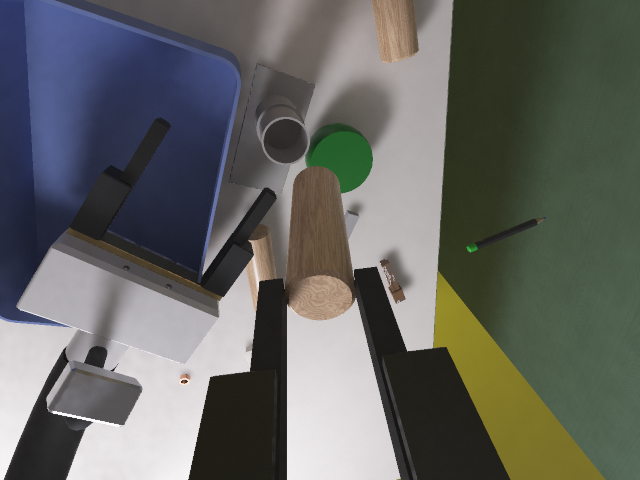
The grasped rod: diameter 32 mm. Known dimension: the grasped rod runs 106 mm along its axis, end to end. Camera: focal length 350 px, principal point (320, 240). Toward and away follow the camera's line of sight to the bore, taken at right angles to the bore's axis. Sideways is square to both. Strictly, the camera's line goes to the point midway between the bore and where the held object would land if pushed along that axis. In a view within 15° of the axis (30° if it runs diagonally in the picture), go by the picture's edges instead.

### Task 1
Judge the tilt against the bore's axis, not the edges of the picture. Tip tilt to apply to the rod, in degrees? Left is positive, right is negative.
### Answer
+10°

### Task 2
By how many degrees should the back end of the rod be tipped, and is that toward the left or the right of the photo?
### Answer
10°, toward the right.

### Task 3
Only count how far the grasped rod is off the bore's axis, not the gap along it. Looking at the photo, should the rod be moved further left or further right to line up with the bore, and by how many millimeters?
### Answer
Further left, 7.0 mm

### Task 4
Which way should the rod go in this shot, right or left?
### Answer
It should go left.

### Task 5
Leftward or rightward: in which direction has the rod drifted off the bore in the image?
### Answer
Rightward

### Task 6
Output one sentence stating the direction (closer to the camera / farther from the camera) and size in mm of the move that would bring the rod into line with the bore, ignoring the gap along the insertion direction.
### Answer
Move it 26.2 mm closer to the camera.
